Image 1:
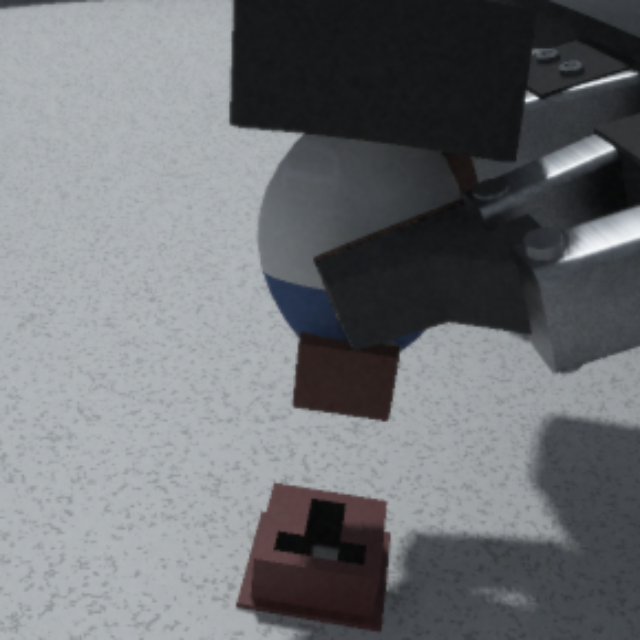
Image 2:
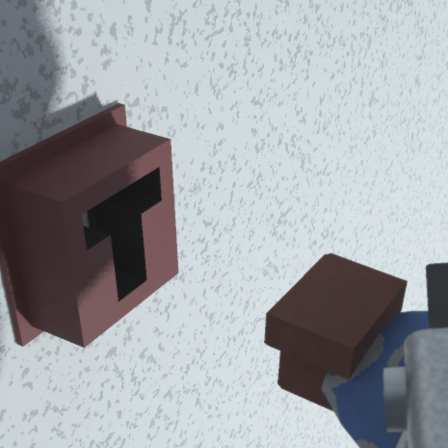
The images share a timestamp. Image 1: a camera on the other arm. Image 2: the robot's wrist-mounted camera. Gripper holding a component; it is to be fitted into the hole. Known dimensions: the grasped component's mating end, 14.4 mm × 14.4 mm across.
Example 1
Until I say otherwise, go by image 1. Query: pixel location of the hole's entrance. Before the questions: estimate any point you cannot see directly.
(324, 528)

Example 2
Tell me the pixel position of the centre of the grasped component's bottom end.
(343, 393)

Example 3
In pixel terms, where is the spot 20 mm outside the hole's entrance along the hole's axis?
(338, 428)

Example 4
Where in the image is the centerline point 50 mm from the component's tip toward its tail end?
(379, 65)

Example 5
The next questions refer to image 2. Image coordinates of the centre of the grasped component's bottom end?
(292, 329)

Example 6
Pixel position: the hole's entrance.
(128, 242)

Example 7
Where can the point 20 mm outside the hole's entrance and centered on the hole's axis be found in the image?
(265, 288)

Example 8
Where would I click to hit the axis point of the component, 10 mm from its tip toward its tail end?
(368, 360)

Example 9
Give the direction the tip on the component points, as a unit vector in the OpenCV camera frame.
[-0.87, -0.36, 0.33]

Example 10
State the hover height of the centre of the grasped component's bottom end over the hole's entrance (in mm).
23.7 mm

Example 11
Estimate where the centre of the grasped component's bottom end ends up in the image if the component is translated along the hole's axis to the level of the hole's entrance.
(131, 271)

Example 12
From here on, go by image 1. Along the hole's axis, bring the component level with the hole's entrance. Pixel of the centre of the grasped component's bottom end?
(326, 511)

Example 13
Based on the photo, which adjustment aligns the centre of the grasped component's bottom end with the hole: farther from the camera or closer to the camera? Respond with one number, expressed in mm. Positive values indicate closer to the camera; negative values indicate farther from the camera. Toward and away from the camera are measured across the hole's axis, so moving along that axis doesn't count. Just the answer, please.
4.5

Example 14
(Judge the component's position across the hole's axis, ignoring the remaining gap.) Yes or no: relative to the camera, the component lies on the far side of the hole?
Yes

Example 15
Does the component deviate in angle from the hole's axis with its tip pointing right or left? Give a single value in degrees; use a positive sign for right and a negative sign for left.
0

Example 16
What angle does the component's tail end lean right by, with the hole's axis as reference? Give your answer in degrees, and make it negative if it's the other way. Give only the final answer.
0

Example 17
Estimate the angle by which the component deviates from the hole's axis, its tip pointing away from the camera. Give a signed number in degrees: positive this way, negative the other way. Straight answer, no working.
-3

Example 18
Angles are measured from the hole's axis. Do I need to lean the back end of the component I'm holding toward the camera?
Yes.

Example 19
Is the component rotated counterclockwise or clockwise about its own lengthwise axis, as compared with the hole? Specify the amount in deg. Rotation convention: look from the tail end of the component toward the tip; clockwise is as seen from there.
Counterclockwise, 1 degree

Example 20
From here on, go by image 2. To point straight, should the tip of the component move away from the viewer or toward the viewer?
away

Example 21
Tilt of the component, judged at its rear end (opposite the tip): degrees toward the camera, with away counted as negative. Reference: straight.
-2°
